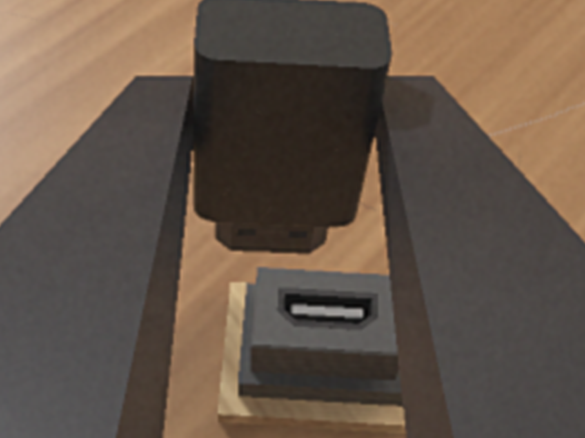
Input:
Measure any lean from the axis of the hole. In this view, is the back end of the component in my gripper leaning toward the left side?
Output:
No
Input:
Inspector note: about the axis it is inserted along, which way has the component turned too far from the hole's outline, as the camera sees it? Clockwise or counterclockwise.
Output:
counterclockwise
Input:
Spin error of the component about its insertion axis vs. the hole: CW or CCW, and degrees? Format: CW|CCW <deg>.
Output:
CCW 3
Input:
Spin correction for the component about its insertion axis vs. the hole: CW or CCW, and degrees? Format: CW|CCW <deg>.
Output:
CW 3
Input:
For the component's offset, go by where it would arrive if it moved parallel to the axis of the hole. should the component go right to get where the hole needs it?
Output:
yes
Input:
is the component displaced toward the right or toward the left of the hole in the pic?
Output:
toward the left
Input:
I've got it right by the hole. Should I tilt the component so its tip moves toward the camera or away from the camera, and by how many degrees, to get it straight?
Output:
Tip away from the camera, 6°
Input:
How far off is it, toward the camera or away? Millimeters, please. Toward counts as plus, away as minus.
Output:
+7.6 mm
